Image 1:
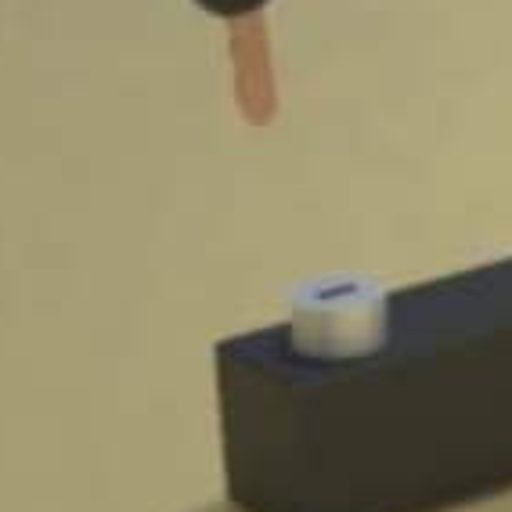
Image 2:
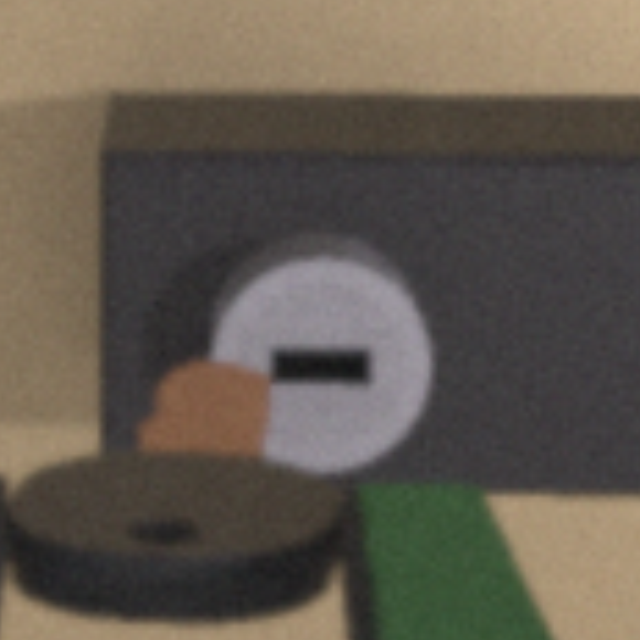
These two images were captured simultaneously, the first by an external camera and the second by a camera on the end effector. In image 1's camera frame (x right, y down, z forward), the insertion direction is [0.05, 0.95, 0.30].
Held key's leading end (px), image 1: (258, 124)
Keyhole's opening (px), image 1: (336, 292)
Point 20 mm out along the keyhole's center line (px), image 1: (329, 190)
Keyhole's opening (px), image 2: (321, 366)
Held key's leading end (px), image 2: (214, 381)
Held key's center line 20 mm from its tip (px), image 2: (190, 471)
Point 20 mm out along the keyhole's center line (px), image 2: (336, 439)
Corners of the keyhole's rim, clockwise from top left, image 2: (271, 347), (372, 348), (371, 385), (270, 384)
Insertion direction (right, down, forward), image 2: [0.00, -0.19, 0.98]
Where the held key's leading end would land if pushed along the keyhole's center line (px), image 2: (209, 269)
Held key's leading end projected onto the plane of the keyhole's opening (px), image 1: (272, 292)
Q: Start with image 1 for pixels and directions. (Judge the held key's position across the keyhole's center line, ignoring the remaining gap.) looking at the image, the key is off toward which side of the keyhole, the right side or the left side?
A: the left side
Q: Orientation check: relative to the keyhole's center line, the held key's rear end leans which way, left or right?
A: Left
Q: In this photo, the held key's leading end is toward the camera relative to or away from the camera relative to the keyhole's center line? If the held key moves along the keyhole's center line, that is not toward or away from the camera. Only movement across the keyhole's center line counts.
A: Away
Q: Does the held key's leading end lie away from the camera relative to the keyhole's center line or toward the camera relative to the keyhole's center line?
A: Away
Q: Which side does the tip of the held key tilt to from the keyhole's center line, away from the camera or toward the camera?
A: Away
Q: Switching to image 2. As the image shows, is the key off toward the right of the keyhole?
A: No
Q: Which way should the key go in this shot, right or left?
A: It should go right.
